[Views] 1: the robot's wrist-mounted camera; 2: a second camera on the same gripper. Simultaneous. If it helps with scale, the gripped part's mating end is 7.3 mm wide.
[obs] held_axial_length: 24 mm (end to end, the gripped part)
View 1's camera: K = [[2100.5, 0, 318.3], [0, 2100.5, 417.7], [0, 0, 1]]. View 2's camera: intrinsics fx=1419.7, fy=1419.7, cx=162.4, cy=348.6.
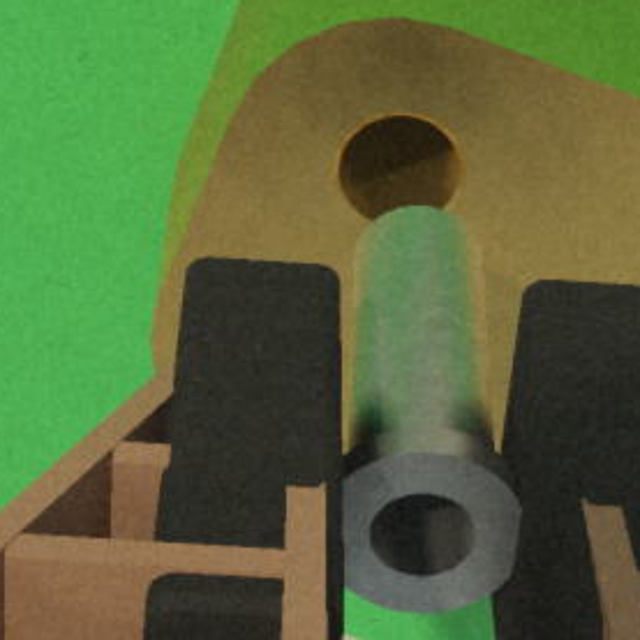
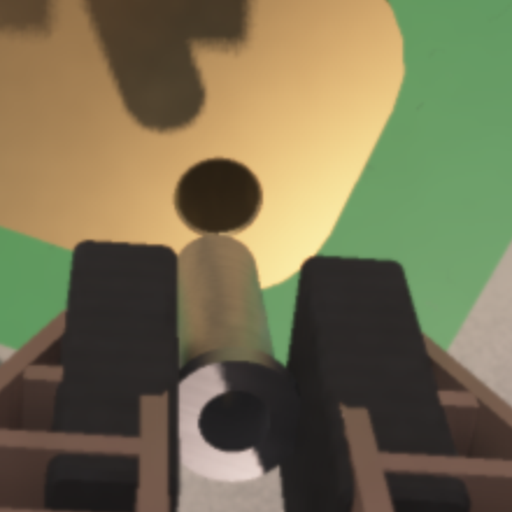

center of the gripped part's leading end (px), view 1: (418, 261)
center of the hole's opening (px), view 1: (399, 174)
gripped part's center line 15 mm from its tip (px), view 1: (420, 417)
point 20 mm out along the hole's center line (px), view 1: (410, 334)
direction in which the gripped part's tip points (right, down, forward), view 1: [0.03, -0.59, 0.81]
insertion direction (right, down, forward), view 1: [0.00, -0.53, 0.85]
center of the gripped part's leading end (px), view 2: (214, 273)
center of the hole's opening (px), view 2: (218, 198)
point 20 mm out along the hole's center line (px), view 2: (225, 308)
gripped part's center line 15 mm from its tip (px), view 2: (225, 357)
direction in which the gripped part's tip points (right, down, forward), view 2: [-0.02, -0.47, 0.88]
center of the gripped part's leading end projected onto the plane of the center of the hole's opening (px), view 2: (211, 205)
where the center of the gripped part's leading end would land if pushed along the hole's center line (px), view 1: (410, 163)

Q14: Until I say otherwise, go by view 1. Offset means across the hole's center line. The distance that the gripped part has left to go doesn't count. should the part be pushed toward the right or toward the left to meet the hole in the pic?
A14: toward the left

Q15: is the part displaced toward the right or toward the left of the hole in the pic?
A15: toward the right

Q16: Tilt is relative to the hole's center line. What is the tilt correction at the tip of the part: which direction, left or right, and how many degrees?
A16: Left, 2°

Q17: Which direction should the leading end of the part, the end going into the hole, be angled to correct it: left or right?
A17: left

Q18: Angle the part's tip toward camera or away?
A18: away

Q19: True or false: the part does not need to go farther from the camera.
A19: False

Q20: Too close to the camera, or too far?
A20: Too close.

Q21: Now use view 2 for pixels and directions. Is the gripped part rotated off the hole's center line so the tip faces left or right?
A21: left
